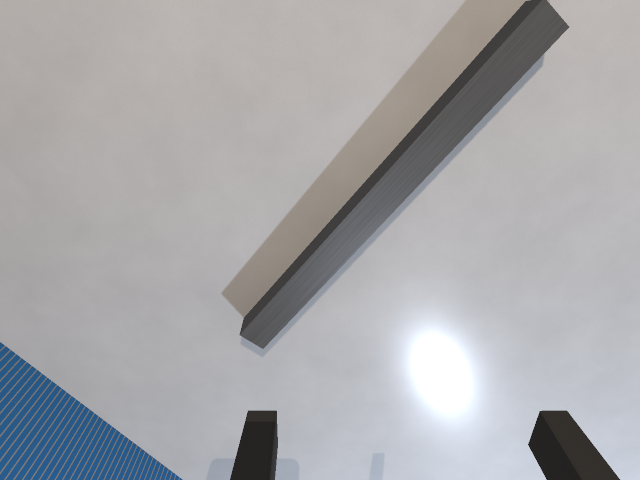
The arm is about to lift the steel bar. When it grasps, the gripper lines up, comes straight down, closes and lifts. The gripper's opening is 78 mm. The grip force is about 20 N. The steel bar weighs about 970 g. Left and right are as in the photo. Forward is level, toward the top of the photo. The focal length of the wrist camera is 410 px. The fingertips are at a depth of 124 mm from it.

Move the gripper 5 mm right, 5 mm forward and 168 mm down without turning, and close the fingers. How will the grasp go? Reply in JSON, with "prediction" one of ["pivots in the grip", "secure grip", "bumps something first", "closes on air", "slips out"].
{"prediction": "pivots in the grip"}

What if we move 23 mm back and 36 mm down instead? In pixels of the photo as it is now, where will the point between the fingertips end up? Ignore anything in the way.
(382, 392)

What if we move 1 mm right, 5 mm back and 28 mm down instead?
(393, 372)

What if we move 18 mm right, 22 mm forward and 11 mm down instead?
(465, 347)

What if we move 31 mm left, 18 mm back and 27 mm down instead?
(307, 401)

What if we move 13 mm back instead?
(402, 457)

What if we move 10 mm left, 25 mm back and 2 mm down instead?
(368, 477)
